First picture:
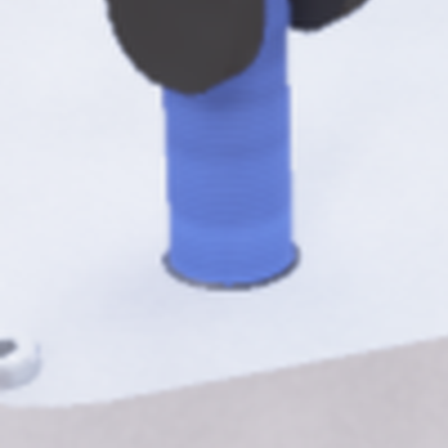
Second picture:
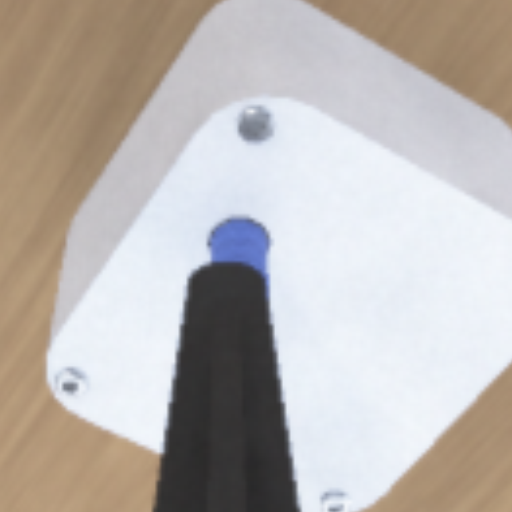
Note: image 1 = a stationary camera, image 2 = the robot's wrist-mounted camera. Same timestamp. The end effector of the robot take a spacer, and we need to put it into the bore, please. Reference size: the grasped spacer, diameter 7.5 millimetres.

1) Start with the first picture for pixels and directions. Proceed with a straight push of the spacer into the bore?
Yes. It's lined up and straight, so push it straight in.
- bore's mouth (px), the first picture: (232, 257)
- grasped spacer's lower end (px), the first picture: (231, 253)
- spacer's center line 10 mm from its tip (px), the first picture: (226, 102)
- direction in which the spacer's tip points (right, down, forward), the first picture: [0.01, 0.88, 0.48]
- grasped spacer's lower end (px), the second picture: (239, 244)
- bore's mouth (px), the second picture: (239, 243)
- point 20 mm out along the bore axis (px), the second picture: (240, 334)
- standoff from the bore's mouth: 0.3 mm
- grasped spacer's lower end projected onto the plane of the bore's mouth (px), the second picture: (239, 243)
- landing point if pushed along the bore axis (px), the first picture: (232, 257)
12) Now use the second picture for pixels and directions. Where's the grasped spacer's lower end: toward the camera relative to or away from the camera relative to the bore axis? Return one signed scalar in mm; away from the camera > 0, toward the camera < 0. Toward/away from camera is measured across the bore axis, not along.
0.0
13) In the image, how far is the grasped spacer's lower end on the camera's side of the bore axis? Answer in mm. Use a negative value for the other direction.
0.0
